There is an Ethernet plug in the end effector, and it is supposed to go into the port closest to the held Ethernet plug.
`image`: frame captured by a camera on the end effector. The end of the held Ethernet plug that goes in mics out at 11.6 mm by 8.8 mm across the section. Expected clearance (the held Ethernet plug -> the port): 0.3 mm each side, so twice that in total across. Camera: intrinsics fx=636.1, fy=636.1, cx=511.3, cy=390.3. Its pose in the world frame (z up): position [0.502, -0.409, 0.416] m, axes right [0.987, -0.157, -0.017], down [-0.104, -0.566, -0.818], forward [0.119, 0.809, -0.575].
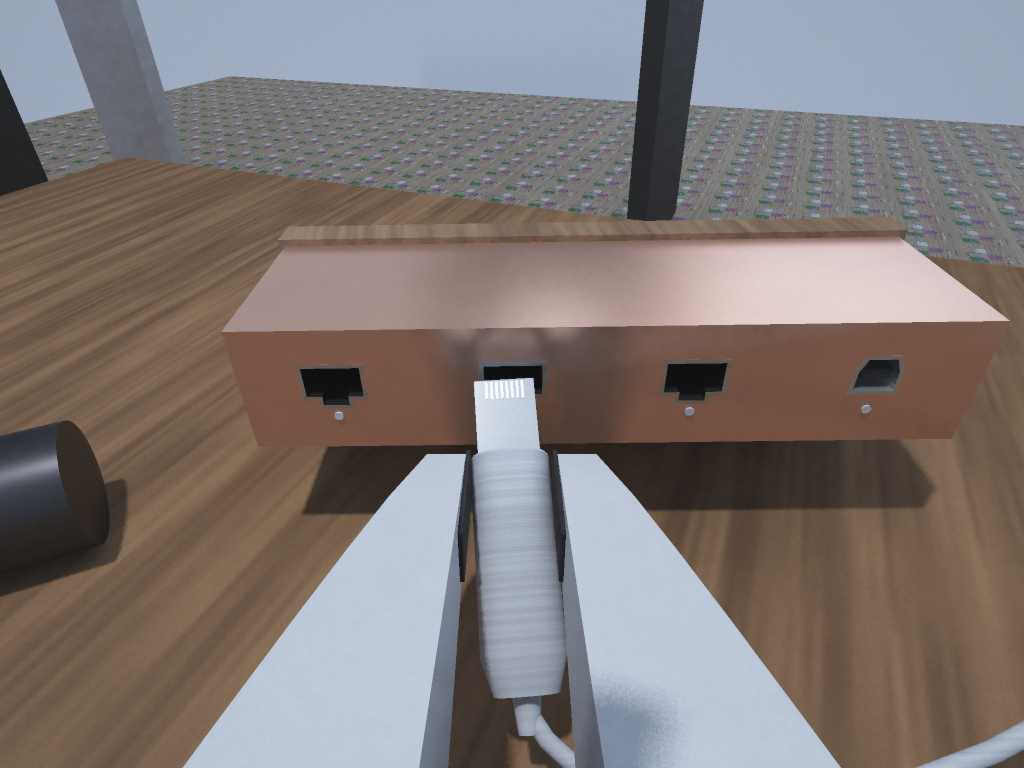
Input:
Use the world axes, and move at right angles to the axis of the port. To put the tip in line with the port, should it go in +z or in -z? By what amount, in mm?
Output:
-z, 2.5 mm

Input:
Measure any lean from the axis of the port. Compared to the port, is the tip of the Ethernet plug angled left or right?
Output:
Left.

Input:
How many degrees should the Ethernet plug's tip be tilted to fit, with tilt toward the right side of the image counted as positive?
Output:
4.7°

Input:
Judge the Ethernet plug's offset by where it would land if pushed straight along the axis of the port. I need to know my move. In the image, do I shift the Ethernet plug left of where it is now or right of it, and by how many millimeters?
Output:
Right of it, 2.0 mm

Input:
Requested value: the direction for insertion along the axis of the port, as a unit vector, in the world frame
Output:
[0.16, 0.99, 0.00]

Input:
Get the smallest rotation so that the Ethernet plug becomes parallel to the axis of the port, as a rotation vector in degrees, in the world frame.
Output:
[-33, 5, -4]

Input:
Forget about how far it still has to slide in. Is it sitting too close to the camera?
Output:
Yes

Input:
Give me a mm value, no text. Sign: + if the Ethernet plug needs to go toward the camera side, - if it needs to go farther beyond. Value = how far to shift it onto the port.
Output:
-2.5

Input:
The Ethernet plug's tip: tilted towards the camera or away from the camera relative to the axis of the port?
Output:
towards

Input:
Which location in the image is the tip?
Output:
(503, 385)

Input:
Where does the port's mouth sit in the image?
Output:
(513, 380)

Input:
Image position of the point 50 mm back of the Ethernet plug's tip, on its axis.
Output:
(523, 655)

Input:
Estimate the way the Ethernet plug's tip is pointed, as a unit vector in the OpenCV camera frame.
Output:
[-0.07, -0.93, 0.37]

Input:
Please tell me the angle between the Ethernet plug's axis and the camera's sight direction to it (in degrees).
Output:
68.0°

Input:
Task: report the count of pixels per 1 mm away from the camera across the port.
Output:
4.0

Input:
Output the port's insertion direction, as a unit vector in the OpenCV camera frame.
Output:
[0.00, -0.58, 0.82]

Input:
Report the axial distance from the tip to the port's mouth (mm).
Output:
5.5 mm

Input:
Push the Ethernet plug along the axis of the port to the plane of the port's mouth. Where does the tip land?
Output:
(503, 370)

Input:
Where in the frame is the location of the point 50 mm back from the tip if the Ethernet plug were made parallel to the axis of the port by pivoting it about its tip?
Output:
(499, 595)
